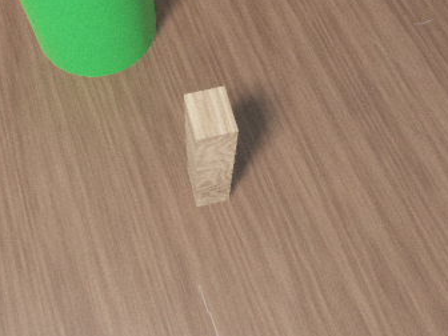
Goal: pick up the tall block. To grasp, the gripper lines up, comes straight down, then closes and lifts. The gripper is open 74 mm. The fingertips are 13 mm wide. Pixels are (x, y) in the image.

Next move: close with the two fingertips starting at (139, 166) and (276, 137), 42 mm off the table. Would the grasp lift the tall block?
Yes
